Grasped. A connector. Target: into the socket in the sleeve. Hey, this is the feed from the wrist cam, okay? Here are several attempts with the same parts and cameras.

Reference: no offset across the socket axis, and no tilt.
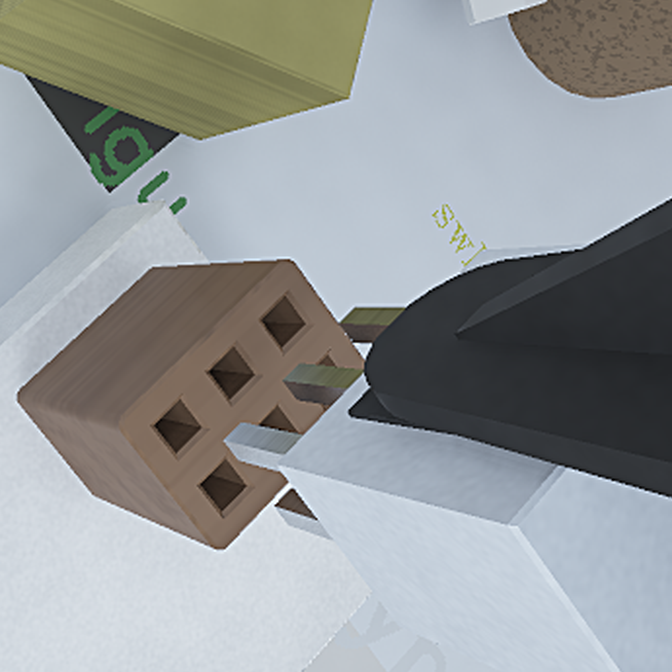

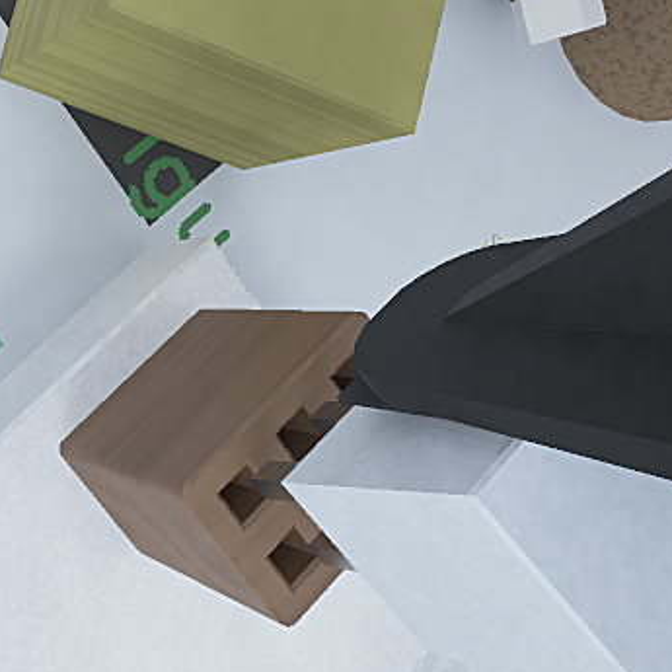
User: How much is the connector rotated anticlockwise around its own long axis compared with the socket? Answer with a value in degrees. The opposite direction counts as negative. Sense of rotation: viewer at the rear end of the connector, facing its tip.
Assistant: 0

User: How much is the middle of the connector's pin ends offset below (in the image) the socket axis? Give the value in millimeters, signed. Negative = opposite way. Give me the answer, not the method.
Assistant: -1.8

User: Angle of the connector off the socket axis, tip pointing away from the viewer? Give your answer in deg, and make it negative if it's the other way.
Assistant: 8

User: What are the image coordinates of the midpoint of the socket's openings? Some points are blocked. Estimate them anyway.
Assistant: [327, 467]

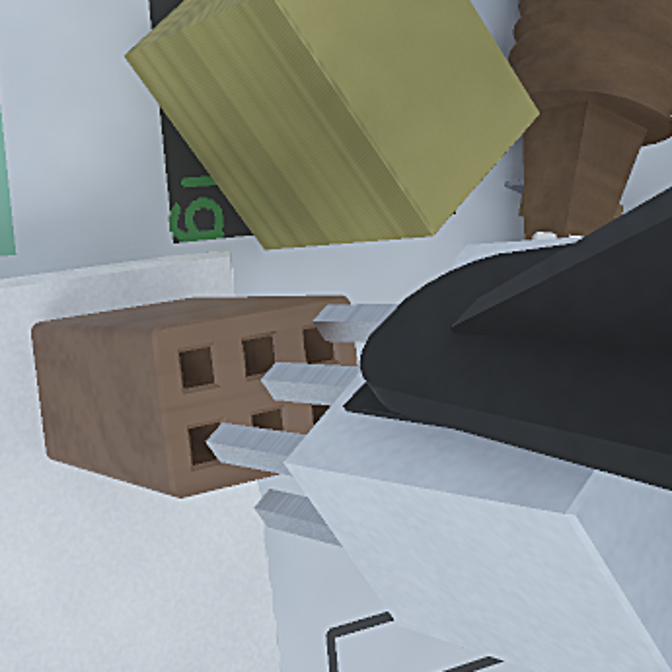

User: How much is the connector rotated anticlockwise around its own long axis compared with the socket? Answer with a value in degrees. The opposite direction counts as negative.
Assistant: 32

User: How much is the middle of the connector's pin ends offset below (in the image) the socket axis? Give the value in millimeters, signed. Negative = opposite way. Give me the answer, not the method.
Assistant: 1.6

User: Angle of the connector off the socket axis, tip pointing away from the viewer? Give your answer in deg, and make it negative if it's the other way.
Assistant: -3

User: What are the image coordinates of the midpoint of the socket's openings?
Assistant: [266, 393]
